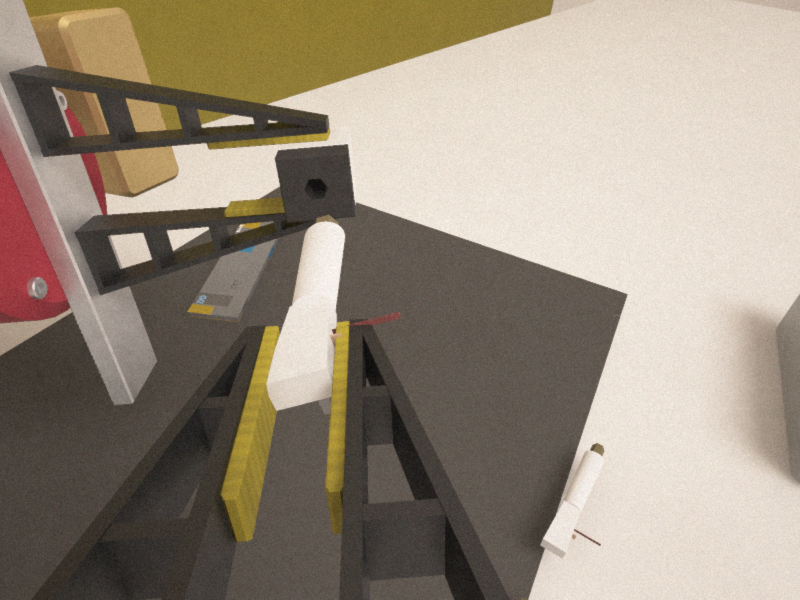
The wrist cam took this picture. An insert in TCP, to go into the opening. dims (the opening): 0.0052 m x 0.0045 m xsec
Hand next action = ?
Roll the insert 12° clockwise, as seen from its tail end. Move the insert 3.3 mm left. Then push it straight in.
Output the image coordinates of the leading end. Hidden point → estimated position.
(326, 225)
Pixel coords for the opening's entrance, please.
(316, 189)
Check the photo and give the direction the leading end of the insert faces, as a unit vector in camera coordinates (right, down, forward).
[-0.05, -0.51, 0.86]
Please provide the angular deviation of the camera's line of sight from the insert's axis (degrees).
23°
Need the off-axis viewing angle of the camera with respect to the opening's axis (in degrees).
20°
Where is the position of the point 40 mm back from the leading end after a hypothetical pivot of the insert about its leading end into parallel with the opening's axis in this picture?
(309, 349)
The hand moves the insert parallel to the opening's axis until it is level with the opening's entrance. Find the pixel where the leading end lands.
(330, 193)
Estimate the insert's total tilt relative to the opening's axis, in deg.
0°
